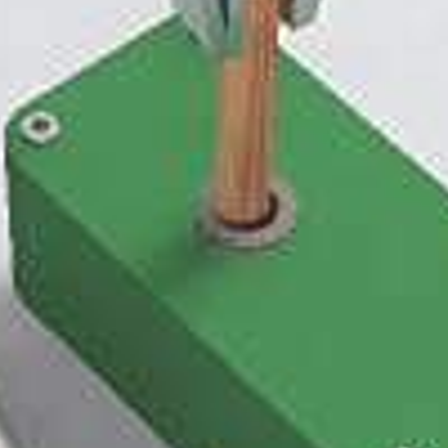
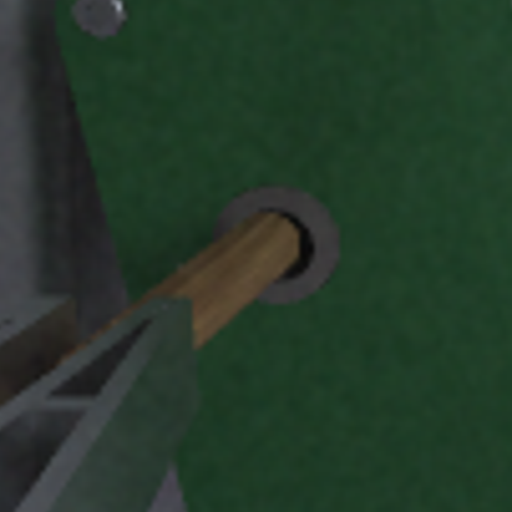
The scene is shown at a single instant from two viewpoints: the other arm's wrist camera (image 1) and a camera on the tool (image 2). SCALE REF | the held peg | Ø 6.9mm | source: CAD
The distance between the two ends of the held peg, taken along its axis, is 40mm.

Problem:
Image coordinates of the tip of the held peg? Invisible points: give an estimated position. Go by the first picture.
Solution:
(241, 204)
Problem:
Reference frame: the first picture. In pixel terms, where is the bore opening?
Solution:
(247, 206)
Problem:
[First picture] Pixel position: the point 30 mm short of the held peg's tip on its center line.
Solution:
(248, 35)
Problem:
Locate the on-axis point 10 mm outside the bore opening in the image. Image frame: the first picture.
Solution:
(249, 153)
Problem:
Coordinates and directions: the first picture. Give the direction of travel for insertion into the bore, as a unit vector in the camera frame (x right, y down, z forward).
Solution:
[0.09, 0.55, 0.83]
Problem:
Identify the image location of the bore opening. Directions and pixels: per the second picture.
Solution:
(274, 246)
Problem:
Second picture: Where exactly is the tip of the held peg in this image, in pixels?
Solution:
(269, 241)
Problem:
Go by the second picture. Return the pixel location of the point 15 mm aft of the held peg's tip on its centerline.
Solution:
(207, 292)
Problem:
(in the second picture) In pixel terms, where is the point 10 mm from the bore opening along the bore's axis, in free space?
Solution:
(234, 279)
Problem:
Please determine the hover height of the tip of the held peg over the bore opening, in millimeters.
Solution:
0 mm
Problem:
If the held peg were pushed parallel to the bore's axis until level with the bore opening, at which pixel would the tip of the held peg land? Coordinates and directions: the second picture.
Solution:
(269, 240)
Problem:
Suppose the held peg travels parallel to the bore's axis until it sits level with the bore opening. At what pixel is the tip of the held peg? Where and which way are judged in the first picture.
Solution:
(241, 205)
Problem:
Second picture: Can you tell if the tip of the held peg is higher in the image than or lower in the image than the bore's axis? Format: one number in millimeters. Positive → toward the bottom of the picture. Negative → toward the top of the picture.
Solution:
-1
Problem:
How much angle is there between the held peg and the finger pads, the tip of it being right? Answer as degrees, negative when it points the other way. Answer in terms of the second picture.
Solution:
0
